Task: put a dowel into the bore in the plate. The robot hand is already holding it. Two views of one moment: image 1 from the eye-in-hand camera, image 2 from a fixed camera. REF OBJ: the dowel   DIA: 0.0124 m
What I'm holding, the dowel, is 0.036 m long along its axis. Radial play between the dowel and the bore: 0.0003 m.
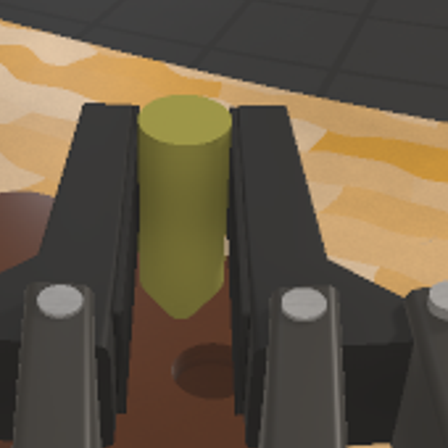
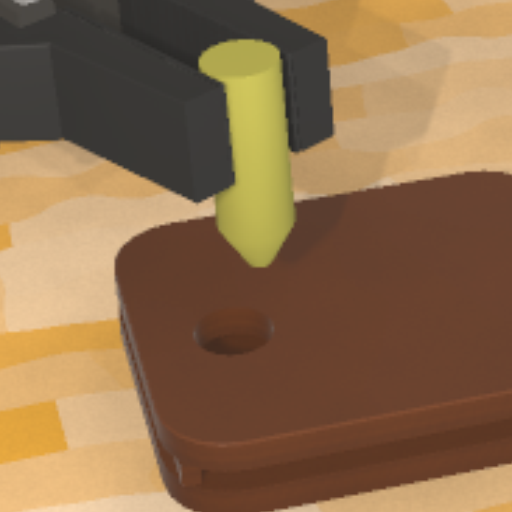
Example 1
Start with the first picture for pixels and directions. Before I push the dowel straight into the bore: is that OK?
Not yet. Swing the dowel's tail end 2° to the far side, pivoting on its leading end. Move the dowel 5 mm right and 2 mm to the near side. Then slide it straight in.
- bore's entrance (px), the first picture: (213, 370)
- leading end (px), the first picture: (180, 310)
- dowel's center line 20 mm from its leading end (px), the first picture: (182, 212)
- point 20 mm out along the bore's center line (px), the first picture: (216, 278)
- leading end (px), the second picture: (260, 260)
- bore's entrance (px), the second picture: (233, 330)
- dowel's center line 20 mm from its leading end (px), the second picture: (249, 151)
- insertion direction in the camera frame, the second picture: [0.04, 0.87, 0.50]
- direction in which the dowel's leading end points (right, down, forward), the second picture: [0.07, 0.88, 0.48]
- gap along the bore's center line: 12 mm
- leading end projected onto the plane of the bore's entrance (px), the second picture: (264, 321)
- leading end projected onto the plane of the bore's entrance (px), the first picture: (180, 363)

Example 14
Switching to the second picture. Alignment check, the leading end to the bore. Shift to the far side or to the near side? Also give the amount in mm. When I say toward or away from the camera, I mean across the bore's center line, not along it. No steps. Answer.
2 mm to the near side

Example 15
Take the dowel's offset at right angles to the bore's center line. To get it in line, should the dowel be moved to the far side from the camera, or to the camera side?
To the camera side, 2 mm.
